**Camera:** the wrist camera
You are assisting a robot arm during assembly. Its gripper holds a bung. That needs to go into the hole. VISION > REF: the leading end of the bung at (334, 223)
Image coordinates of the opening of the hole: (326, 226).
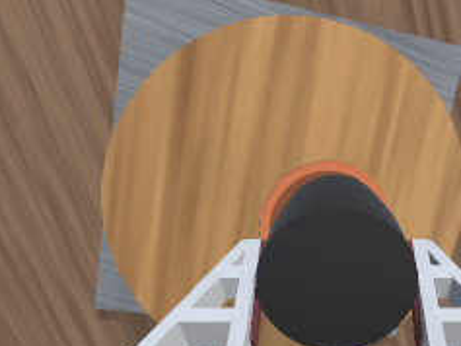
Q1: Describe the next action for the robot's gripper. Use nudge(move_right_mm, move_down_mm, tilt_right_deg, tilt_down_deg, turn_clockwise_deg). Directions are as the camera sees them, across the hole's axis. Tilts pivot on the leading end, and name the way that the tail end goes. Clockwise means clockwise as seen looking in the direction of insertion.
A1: nudge(0.0, 4.1, 10, -6, 0)
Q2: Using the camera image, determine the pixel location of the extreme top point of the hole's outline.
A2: (326, 170)
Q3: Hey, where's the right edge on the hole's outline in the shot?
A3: (381, 223)
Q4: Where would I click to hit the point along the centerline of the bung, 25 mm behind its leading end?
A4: (336, 272)
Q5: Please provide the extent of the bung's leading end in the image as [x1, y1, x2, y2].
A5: [283, 174, 385, 268]
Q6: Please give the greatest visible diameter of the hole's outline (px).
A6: 114 px
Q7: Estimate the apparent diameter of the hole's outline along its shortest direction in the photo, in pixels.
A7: 106 px
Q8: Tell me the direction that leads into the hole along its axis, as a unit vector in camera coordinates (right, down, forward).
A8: [-0.19, -0.27, 0.94]
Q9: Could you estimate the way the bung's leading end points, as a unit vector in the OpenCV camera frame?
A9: [-0.02, -0.38, 0.93]
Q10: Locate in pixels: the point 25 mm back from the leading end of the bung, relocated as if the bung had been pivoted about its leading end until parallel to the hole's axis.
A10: (358, 259)
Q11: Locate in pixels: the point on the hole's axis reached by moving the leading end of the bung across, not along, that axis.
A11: (334, 239)
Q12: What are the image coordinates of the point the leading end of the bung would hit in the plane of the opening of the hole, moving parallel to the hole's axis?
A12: (326, 211)
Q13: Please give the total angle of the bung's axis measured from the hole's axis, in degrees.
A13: 12 degrees
